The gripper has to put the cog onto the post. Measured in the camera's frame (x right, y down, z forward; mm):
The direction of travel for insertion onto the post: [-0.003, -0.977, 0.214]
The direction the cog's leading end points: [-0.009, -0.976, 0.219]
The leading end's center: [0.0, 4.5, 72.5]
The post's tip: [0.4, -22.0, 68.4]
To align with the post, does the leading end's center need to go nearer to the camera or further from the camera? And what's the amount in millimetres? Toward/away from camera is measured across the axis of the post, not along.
Nearer, 9.7 mm
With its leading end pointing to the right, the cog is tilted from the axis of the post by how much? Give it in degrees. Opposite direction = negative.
0
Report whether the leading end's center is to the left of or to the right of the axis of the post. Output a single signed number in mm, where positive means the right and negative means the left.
-0.5
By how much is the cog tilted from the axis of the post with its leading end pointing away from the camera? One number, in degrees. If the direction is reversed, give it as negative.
0
